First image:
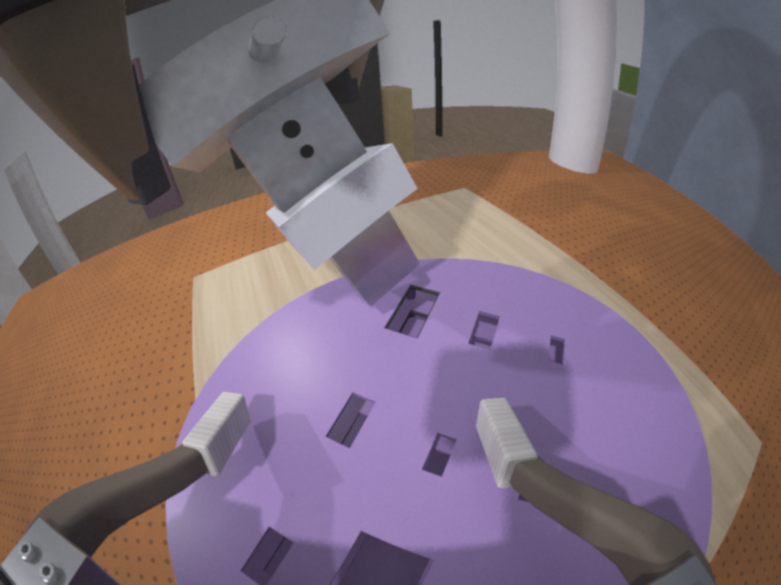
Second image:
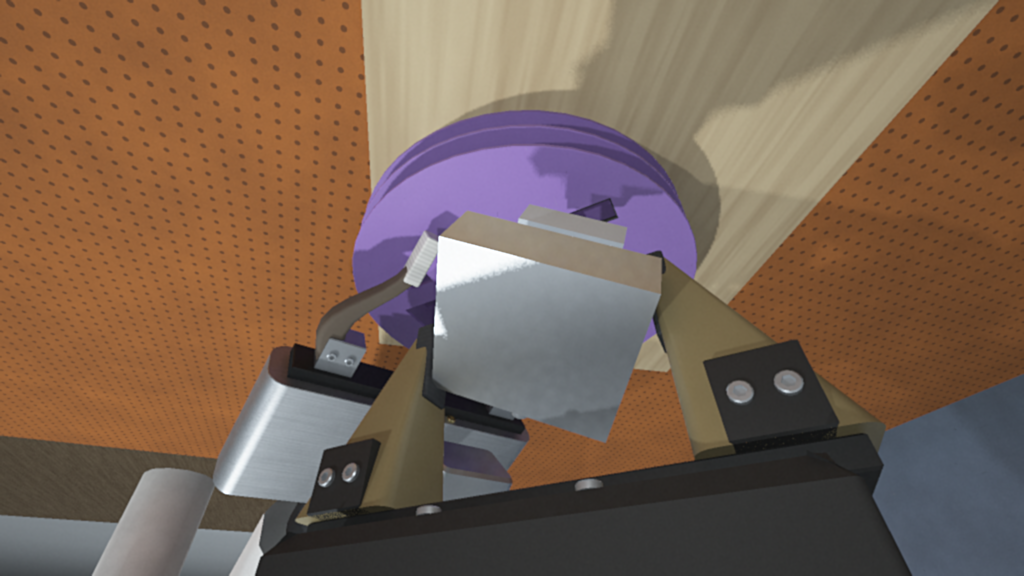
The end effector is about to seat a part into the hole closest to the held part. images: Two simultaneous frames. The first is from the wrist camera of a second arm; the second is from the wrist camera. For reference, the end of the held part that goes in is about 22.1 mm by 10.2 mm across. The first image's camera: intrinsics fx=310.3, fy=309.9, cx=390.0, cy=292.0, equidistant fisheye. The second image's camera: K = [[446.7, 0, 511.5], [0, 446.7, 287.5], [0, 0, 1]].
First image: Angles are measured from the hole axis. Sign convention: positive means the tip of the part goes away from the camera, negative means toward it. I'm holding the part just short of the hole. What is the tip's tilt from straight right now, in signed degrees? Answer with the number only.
-4

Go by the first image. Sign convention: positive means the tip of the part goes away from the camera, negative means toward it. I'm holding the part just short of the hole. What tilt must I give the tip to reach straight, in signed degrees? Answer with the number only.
4

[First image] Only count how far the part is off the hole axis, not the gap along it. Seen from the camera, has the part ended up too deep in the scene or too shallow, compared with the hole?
Too deep

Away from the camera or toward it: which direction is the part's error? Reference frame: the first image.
Away from the camera.

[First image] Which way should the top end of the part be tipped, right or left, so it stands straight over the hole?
It should be tipped right.

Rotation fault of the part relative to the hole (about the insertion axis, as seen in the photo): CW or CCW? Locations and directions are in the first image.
CW

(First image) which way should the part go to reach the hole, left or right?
right

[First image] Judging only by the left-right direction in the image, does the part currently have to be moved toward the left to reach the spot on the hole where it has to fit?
No

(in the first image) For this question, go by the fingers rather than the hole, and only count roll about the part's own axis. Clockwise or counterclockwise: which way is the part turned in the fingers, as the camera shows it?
clockwise

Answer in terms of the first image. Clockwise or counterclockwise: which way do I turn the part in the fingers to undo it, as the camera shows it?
counterclockwise
